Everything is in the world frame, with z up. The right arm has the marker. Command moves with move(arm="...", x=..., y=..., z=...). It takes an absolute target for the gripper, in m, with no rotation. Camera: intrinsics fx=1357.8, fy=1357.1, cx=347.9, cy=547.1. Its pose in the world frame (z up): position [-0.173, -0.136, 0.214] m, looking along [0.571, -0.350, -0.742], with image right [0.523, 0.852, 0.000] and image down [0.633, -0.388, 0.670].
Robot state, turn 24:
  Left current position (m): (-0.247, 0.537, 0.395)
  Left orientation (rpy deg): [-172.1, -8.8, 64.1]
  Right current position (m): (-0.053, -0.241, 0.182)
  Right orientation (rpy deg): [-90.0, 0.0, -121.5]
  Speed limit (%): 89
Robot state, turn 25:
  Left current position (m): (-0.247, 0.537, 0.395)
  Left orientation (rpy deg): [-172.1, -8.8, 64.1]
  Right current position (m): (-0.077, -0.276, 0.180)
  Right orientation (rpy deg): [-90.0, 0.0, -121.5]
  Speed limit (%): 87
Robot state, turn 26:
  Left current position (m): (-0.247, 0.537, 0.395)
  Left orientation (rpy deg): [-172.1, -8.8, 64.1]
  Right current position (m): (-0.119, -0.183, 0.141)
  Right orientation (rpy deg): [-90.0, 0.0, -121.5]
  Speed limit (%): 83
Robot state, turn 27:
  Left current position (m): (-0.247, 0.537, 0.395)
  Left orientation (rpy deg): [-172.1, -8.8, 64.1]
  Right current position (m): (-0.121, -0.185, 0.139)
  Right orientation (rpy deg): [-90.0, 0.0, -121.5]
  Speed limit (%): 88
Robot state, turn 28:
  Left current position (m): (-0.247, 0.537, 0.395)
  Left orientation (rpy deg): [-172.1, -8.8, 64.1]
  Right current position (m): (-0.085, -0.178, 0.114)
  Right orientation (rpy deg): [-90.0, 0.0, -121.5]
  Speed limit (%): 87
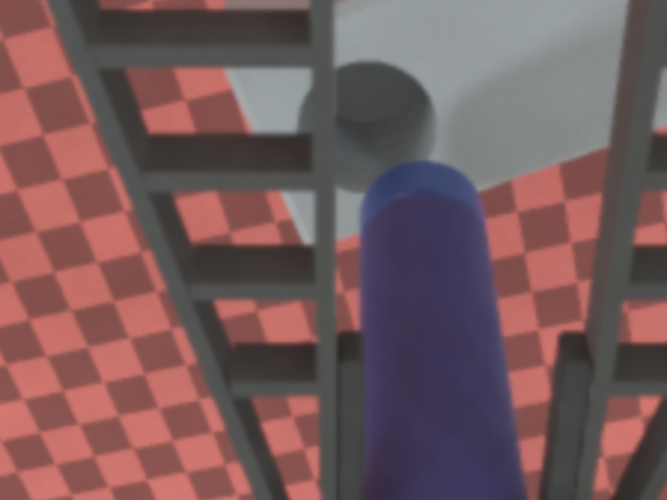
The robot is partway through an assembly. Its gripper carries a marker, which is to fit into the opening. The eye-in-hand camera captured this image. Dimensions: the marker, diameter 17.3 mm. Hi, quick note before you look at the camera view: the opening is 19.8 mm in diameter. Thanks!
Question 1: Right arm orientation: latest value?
[-90.0, 0.0, -121.5]
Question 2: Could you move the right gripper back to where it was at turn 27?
move(arm="right", x=-0.121, y=-0.185, z=0.139)
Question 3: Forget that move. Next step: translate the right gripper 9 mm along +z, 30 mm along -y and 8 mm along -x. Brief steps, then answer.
Now at (-0.085, -0.178, 0.114)
Move by (-0.008, -0.030, 0.009)
x: -0.085 - 0.008 = -0.093
y: -0.178 - 0.030 = -0.208
z: 0.114 + 0.009 = 0.123
Final answer: move(arm="right", x=-0.093, y=-0.208, z=0.123)
